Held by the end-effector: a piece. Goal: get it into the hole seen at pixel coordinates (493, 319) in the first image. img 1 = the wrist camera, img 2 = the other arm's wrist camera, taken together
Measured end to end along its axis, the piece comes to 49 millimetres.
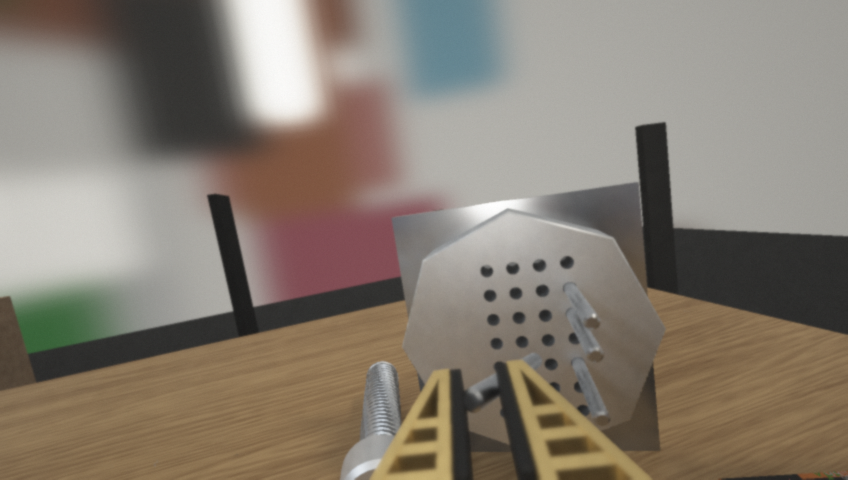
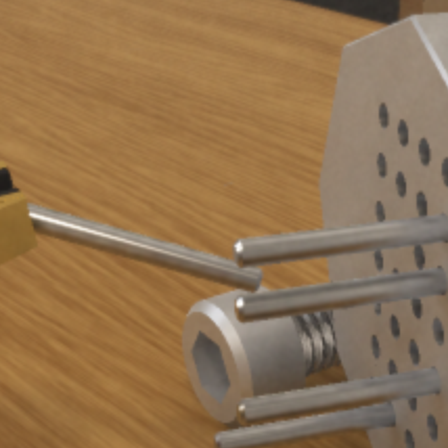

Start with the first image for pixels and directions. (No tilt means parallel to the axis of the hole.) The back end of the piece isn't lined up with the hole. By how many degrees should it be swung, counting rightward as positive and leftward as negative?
+17°
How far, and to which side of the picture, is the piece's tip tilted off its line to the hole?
17° to the right
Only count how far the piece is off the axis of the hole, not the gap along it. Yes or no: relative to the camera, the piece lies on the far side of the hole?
Yes
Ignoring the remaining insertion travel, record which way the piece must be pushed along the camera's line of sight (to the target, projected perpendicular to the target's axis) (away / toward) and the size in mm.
Toward, 3 mm
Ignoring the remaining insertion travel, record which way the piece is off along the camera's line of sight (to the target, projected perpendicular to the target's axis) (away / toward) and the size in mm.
Away, 3 mm
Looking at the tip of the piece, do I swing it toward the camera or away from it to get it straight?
Toward
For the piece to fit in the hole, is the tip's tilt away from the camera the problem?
Yes
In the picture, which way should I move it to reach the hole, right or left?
left
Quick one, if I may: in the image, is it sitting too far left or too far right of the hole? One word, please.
right
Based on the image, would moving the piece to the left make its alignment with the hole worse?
No
